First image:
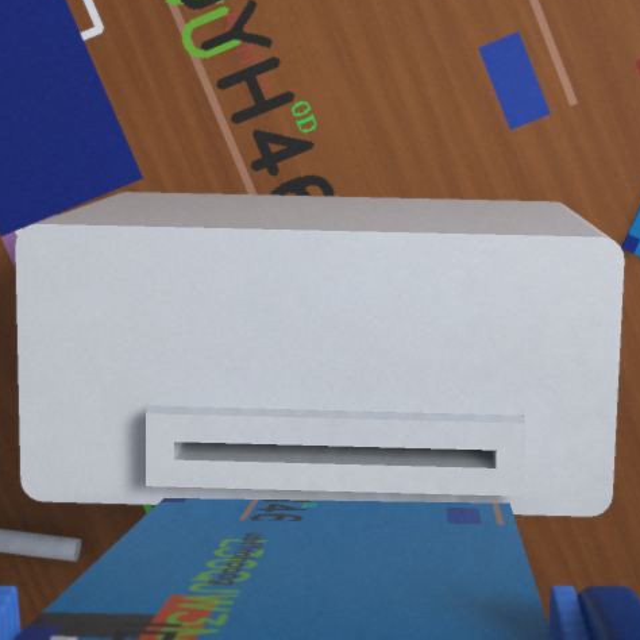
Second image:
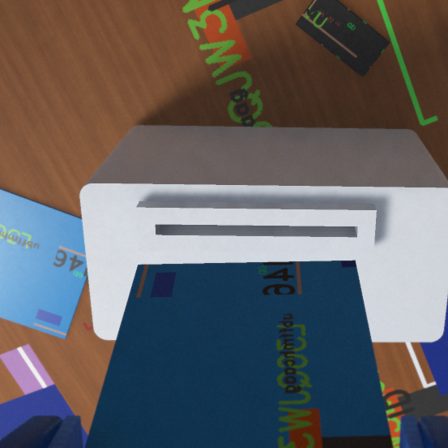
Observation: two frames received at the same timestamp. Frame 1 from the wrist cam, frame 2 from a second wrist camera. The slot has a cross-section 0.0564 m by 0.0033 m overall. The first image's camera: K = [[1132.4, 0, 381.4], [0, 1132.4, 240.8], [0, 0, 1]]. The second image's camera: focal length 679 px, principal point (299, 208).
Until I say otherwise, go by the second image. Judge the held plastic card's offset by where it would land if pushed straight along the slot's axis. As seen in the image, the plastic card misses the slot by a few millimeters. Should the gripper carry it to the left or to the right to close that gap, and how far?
To the right, 2 mm
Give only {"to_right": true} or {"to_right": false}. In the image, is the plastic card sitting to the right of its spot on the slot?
{"to_right": false}
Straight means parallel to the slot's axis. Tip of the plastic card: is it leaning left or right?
Left.
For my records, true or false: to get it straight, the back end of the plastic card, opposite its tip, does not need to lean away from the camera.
True
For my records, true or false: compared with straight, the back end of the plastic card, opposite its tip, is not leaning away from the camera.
False
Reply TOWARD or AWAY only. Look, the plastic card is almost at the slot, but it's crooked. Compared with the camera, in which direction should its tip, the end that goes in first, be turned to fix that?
AWAY
